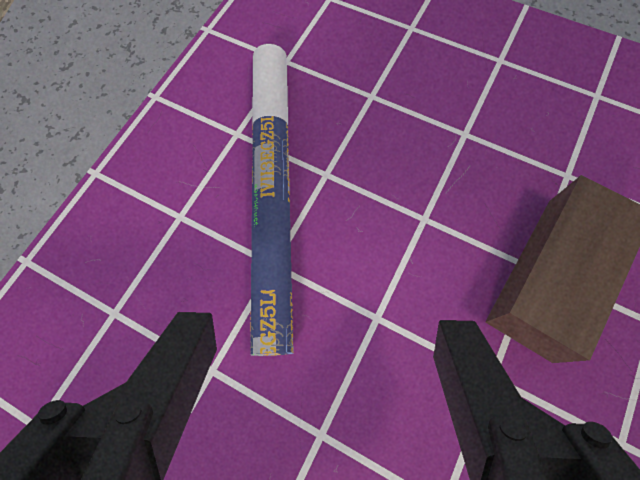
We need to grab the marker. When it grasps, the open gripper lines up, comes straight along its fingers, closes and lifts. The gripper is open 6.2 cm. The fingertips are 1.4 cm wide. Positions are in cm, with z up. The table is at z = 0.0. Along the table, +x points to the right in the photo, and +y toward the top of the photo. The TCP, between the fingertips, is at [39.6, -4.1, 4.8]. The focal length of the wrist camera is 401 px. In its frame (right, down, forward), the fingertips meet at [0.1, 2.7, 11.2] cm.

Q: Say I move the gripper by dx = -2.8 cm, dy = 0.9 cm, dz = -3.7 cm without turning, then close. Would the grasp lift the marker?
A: Yes.

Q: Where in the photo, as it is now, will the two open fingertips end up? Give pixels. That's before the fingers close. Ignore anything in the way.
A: [171, 318] and [335, 323]

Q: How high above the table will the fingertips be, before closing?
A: 1.1 cm

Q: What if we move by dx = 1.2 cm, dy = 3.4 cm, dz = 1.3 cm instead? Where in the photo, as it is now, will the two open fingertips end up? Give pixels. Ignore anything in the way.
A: [253, 203] and [477, 208]

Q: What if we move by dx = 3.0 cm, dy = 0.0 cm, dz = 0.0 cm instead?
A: [320, 332] and [545, 339]
